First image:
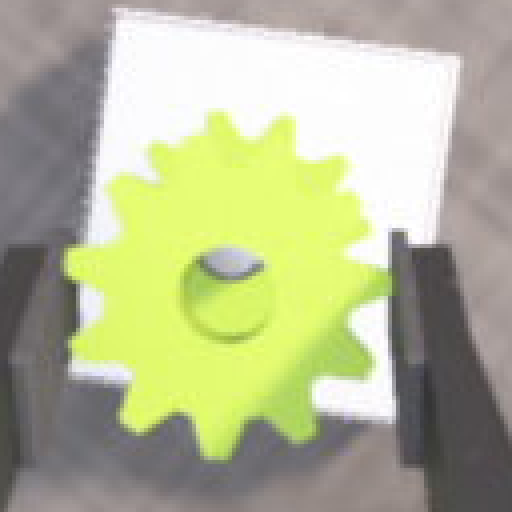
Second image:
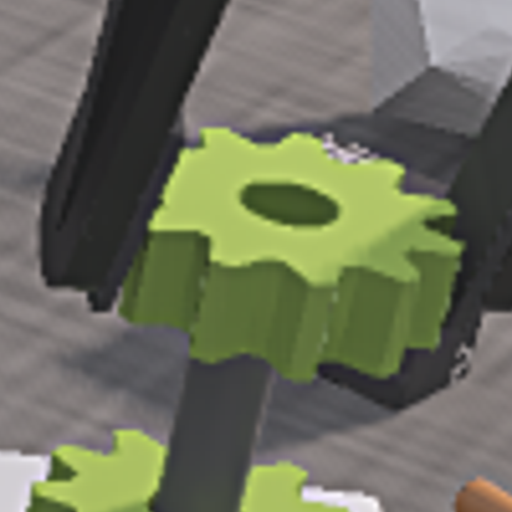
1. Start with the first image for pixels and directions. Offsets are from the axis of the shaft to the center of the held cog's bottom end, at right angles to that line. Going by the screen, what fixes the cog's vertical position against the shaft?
Bring it higher
